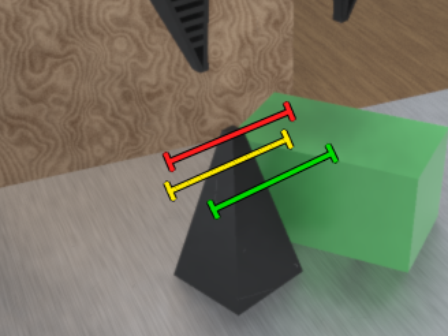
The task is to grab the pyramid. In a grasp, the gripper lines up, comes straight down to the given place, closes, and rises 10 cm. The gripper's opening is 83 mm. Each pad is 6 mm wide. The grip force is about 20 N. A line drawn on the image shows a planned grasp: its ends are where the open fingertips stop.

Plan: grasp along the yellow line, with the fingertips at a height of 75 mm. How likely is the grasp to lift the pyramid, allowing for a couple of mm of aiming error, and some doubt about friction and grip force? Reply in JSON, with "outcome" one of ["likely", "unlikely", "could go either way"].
{"outcome": "likely"}
